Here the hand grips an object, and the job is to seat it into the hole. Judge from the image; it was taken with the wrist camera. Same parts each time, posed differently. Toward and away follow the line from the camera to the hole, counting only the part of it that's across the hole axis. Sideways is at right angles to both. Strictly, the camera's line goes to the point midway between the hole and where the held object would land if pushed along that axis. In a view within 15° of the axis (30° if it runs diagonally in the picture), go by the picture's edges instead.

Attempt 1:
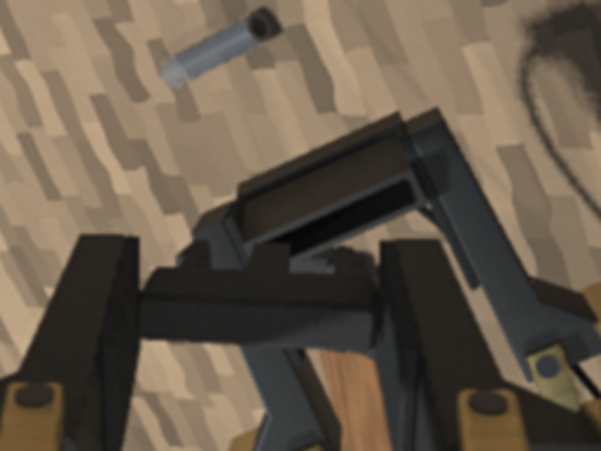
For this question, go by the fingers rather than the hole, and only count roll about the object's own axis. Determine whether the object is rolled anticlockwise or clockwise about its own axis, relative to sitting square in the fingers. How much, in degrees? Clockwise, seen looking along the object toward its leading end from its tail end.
Clockwise, 0.4°
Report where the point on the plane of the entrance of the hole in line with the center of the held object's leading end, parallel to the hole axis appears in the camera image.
[272, 219]
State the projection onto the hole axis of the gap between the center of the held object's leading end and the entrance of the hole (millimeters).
17.2 mm

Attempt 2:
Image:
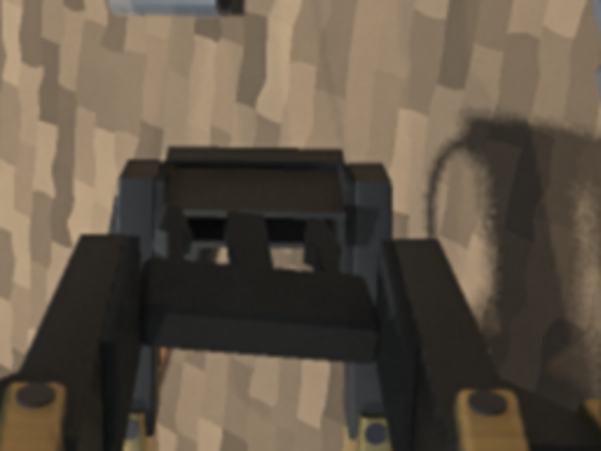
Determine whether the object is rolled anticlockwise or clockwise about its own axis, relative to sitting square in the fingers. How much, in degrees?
Clockwise, 7.1°
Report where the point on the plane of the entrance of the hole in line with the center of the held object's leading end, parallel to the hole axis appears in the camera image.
[244, 176]
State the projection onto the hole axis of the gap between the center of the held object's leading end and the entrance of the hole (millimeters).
22.1 mm

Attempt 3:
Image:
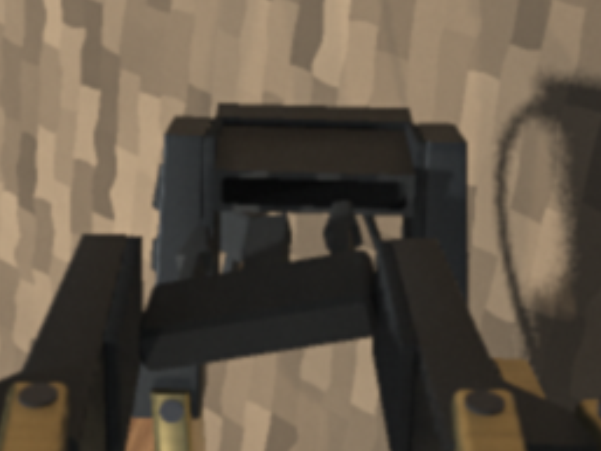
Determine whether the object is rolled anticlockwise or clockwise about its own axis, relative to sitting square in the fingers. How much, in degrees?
Anticlockwise, 14.0°
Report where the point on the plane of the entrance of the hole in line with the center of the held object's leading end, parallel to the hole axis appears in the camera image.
[273, 219]
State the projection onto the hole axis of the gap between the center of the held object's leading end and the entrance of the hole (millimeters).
2.7 mm

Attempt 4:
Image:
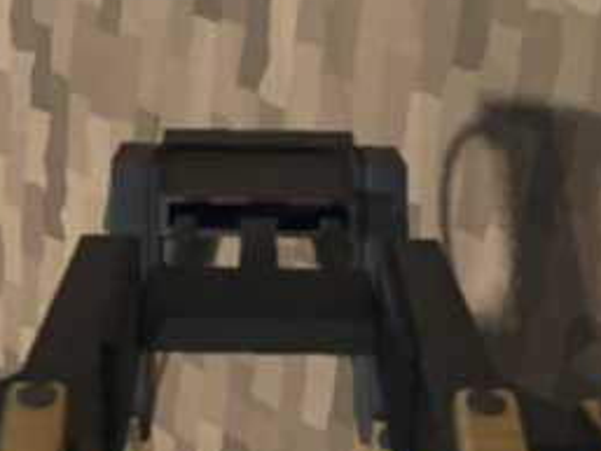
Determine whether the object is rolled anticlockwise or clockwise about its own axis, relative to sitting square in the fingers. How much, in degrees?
0.0°
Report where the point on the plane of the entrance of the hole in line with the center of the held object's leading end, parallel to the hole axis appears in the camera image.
[258, 217]
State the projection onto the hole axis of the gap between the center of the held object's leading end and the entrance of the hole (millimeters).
5.0 mm

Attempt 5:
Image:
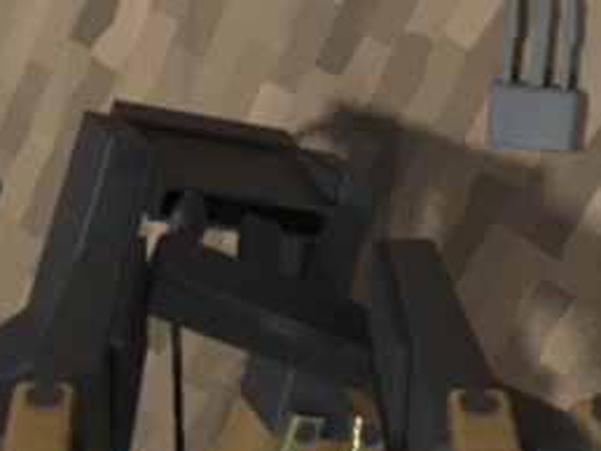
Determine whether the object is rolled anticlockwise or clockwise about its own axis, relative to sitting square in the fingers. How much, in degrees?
Clockwise, 21.6°
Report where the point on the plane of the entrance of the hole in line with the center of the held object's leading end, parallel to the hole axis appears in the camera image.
[247, 212]
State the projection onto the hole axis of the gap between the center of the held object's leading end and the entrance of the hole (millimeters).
5.9 mm

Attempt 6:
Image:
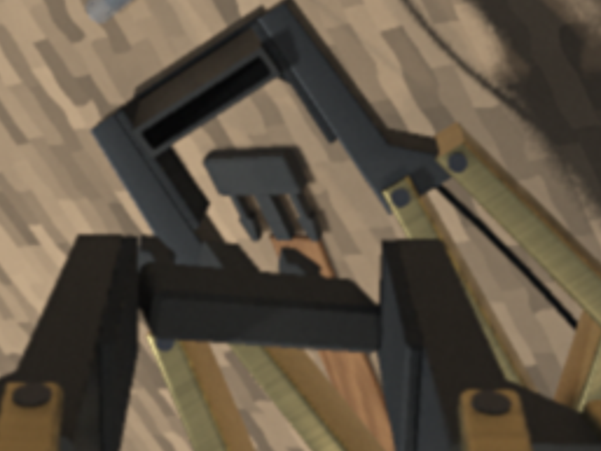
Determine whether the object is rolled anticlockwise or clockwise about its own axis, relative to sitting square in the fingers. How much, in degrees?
Clockwise, 7.9°
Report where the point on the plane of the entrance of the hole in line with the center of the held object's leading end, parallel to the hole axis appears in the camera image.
[226, 133]
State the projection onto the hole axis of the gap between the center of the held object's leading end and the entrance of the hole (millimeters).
63.4 mm

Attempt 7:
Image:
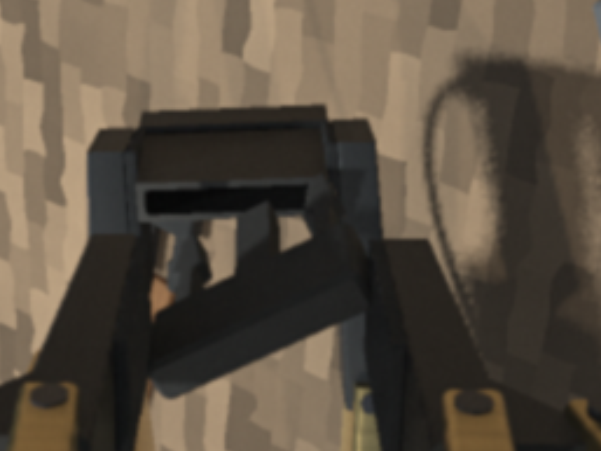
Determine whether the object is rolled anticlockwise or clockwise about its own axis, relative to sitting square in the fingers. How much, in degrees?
Anticlockwise, 29.4°
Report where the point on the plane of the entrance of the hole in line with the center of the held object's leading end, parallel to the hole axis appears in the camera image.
[257, 189]
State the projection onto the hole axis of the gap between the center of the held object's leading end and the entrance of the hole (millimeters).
11.0 mm

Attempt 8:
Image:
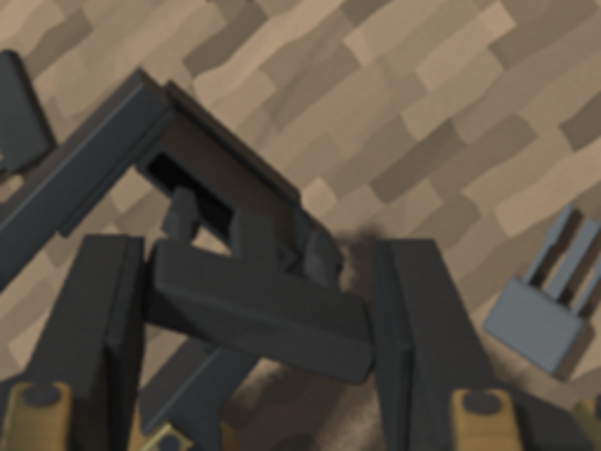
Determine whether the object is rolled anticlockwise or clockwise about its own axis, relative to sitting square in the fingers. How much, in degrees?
Clockwise, 19.3°
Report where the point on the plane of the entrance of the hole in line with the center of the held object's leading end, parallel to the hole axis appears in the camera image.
[249, 182]
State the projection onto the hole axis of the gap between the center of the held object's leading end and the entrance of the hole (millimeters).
18.1 mm
